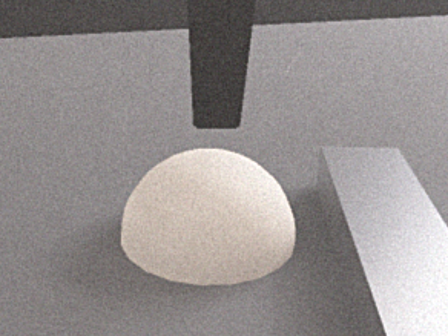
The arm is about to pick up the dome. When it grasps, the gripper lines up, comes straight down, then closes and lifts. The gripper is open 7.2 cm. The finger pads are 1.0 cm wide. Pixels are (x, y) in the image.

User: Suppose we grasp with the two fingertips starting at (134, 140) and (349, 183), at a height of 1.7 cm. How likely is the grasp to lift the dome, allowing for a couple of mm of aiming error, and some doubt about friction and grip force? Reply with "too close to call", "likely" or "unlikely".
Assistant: unlikely
